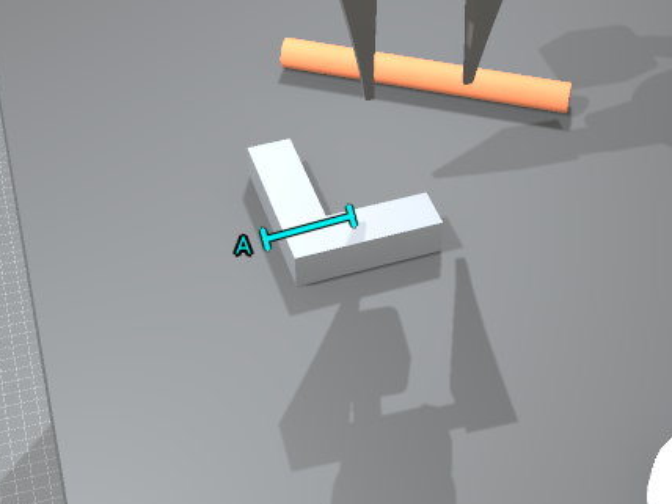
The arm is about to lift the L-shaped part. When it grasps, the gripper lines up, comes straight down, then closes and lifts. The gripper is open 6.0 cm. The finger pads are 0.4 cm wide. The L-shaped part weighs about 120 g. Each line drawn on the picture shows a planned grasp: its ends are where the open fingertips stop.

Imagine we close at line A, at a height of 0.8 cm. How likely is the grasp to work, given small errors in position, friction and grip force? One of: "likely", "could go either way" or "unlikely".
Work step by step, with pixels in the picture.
Open fingertips: (265, 239) and (351, 215)
Way in: clear.
The fingers overlap it by 1.8 cm from their tips.
Width at the pads: 3.0 cm
Once gripped, the pads press on it head-on.
Weight: about 120 g
Center of mass: (327, 218), 1.7 cm horizontally from the middle of where it's gripped
The pads can hold that.
Answer: likely
